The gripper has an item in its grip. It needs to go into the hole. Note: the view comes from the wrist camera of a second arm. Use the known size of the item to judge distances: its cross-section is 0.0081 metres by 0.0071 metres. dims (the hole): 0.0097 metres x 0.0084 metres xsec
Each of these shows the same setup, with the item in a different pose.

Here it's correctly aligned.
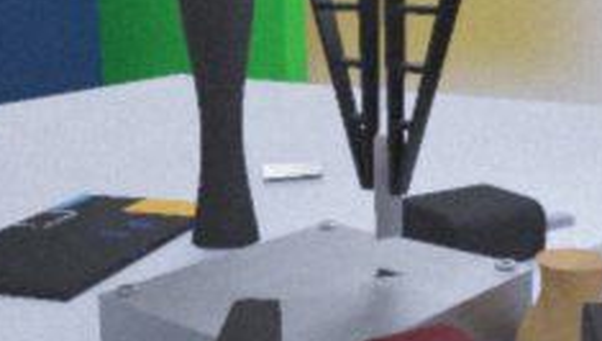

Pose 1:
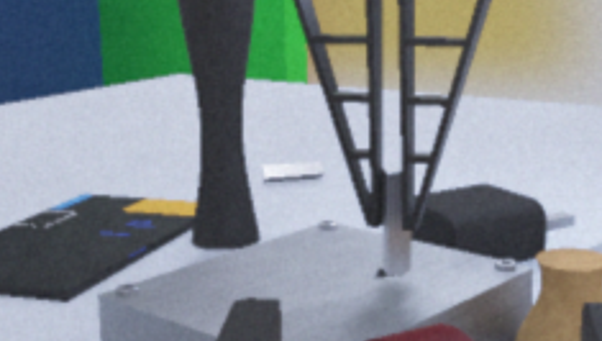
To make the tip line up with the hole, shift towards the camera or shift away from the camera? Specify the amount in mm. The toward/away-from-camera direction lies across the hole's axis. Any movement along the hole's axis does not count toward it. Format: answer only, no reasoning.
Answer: Away, 7.6 mm
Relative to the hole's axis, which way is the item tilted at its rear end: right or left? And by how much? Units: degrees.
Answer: 0.0 degrees
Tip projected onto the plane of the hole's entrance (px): (394, 282)

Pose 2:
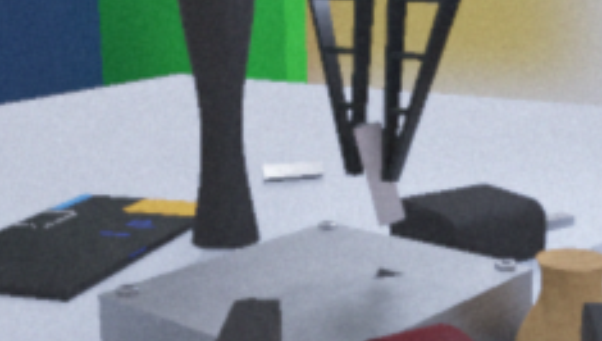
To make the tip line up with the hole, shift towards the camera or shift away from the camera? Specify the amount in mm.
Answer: Towards, 3.8 mm
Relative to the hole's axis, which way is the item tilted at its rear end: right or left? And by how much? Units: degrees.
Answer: Left, 13.4 degrees
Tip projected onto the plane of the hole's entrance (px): (389, 269)

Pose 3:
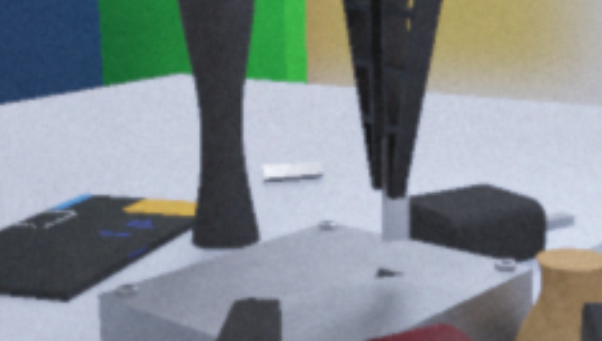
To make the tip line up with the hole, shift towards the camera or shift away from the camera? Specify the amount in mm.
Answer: Away, 1.8 mm
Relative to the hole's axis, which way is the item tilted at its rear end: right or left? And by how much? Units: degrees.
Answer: Right, 0.6 degrees
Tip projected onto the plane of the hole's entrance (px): (392, 275)

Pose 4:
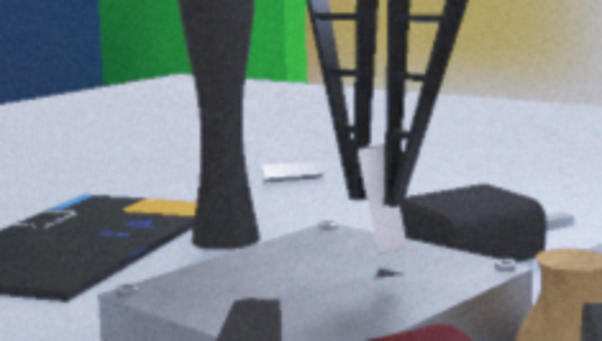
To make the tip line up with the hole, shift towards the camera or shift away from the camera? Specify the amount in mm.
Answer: Away, 6.4 mm
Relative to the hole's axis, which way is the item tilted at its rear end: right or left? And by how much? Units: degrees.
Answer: Left, 10.5 degrees
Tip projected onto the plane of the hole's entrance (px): (390, 280)

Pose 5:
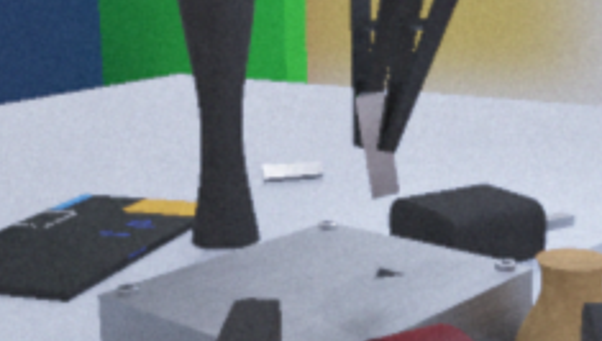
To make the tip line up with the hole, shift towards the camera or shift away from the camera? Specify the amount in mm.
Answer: Away, 1.5 mm
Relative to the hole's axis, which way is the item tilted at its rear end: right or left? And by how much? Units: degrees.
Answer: Left, 8.3 degrees
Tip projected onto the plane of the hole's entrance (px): (384, 275)

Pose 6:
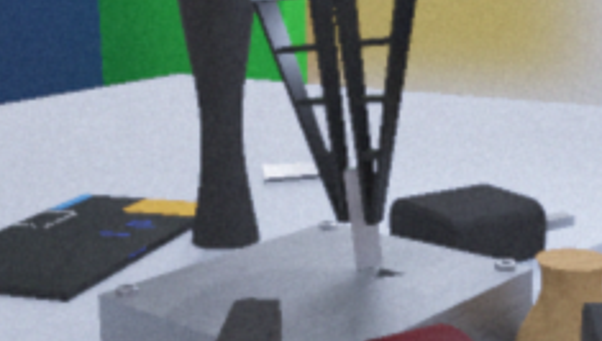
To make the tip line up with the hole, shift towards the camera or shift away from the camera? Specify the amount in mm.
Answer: Towards, 4.7 mm
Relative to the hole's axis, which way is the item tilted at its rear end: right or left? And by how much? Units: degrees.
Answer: Left, 6.1 degrees
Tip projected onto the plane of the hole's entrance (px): (367, 268)

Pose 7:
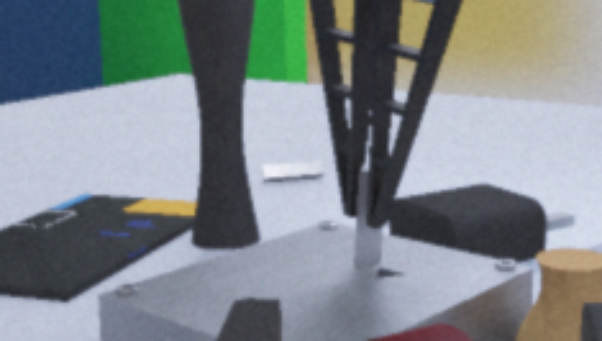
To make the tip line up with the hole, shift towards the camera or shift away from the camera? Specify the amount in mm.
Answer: Towards, 5.1 mm
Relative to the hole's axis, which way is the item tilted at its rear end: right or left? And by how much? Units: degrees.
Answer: Right, 4.3 degrees
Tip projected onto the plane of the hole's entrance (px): (364, 267)
